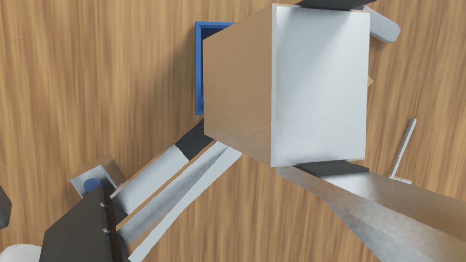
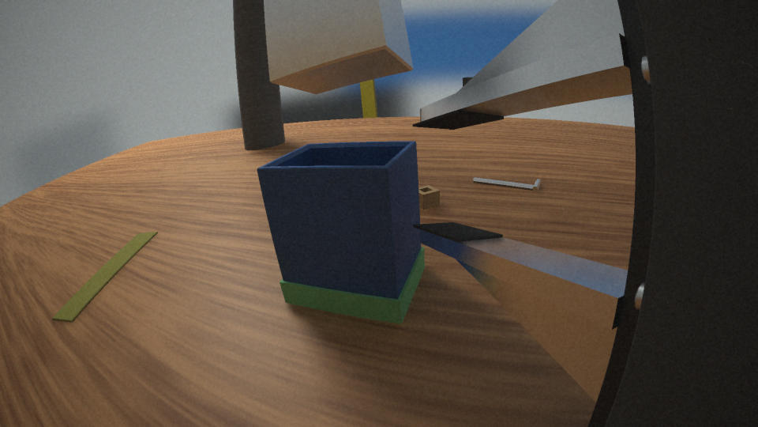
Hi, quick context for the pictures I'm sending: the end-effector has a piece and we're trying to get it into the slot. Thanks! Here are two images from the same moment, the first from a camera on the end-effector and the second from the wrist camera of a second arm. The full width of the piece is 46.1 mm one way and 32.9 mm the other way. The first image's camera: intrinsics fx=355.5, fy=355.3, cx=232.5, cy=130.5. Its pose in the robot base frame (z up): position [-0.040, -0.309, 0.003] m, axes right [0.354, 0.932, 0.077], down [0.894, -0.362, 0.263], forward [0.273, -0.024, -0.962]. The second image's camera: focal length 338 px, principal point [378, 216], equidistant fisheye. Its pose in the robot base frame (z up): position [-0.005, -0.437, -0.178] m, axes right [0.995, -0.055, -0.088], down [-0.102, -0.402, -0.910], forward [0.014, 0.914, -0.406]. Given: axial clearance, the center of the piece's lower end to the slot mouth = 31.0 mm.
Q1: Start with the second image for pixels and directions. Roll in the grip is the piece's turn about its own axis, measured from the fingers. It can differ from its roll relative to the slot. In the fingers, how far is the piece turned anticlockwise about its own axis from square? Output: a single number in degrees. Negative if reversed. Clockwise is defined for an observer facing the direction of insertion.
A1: 0
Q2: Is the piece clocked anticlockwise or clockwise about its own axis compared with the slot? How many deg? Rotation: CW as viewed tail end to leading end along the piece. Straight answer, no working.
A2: 0°
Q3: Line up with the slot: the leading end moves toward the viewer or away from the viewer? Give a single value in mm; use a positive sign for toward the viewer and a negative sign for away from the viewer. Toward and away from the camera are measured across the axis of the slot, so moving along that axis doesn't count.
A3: -2.2
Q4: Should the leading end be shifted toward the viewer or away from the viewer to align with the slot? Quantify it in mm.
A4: 2.2 mm away
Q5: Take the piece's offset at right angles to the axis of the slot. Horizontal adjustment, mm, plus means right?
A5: -5.4 mm
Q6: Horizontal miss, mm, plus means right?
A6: 5.4 mm
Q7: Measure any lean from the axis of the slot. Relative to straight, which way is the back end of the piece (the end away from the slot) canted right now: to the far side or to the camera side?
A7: Far side
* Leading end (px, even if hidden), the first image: [234, 87]
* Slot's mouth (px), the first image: [229, 70]
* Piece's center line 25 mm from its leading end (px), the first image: [252, 87]
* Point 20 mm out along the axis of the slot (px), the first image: [232, 73]
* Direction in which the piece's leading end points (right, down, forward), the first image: [-0.32, -0.11, 0.94]
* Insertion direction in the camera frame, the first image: [-0.08, -0.26, 0.96]
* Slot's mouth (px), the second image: [339, 152]
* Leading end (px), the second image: [344, 75]
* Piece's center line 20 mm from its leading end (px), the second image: [338, 28]
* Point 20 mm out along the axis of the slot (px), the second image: [333, 104]
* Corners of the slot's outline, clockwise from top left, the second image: [268, 165], [310, 145], [406, 142], [380, 164]
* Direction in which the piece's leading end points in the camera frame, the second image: [0.14, 0.98, 0.13]
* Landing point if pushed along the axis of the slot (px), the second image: [352, 152]
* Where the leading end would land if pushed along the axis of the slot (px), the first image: [230, 80]
